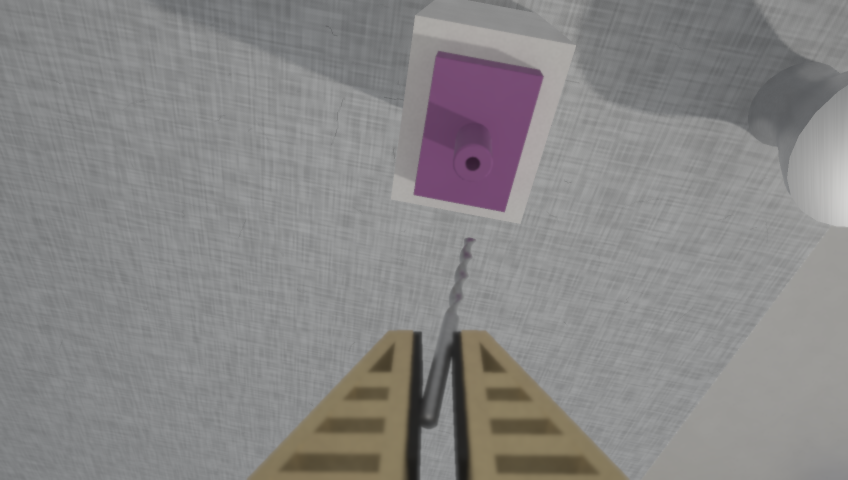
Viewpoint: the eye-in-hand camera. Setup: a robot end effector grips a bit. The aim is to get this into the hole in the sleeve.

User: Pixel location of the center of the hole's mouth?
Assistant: [472, 163]

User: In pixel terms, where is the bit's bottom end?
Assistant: [470, 240]

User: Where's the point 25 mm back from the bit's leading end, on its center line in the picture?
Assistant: [455, 303]

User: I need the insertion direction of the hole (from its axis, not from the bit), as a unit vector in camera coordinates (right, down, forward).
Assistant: [0.10, -0.52, 0.85]

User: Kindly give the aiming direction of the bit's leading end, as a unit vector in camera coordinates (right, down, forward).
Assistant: [0.21, -0.51, 0.84]

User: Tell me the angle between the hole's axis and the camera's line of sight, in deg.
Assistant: 22

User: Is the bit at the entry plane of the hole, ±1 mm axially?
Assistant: No

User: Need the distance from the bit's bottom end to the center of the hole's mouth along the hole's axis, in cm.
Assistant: 0.3

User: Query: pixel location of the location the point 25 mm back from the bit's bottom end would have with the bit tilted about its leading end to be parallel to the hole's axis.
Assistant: [468, 304]

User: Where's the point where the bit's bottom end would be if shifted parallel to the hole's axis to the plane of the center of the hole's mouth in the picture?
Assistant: [470, 233]

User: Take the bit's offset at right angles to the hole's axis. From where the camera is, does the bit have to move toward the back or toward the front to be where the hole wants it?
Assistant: front

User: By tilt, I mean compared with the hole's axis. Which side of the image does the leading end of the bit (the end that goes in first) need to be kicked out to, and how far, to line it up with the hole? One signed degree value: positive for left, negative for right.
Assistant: 6°

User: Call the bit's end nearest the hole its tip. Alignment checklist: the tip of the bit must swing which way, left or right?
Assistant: left

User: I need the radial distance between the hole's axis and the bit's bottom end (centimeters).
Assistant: 1.9
